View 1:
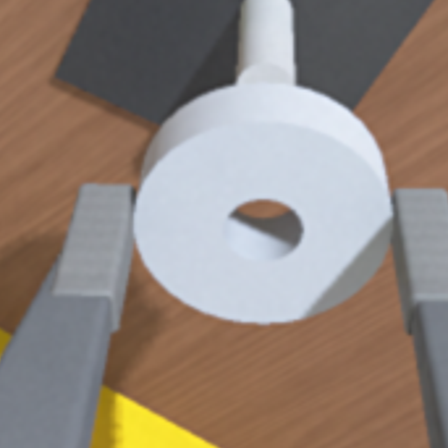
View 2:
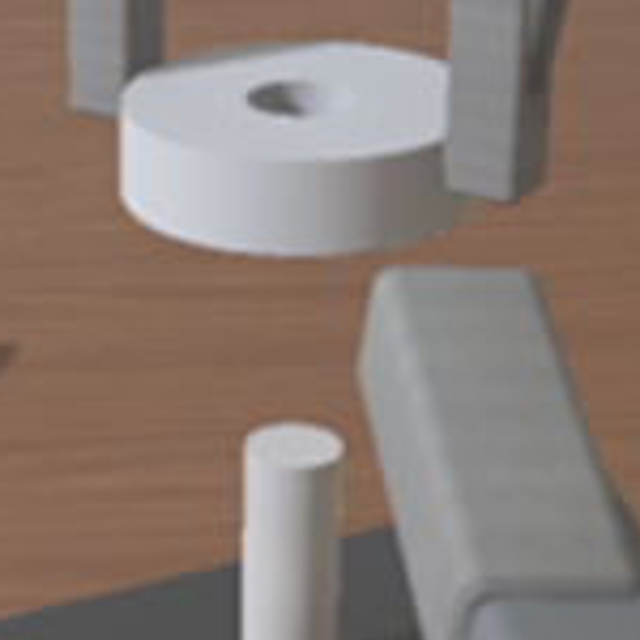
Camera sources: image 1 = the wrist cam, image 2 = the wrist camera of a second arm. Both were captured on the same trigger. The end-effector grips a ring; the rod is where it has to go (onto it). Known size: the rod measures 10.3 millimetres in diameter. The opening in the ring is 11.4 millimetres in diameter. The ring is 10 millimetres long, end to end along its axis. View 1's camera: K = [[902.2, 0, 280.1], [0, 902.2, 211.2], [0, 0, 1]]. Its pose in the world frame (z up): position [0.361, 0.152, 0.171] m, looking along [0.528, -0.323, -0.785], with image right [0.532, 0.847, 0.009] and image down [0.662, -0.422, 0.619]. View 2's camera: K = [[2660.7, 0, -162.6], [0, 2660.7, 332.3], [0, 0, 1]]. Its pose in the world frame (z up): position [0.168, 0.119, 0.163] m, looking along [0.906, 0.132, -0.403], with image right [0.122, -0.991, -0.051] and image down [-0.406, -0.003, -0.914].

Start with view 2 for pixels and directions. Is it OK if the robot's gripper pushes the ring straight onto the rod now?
Yes. It's lined up and straight, so guide it straight on.
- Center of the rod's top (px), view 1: (265, 88)
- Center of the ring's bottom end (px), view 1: (263, 188)
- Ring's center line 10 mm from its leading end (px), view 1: (263, 230)
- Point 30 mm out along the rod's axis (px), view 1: (264, 191)
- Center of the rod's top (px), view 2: (293, 445)
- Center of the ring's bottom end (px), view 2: (299, 190)
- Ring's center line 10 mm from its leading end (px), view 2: (300, 99)
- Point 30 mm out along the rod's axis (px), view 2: (299, 185)
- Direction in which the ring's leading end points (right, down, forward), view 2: [0.06, 0.91, 0.41]
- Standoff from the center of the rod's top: 30 mm
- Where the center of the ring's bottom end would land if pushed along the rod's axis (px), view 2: (294, 447)
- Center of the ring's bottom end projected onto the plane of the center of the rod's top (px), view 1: (264, 87)
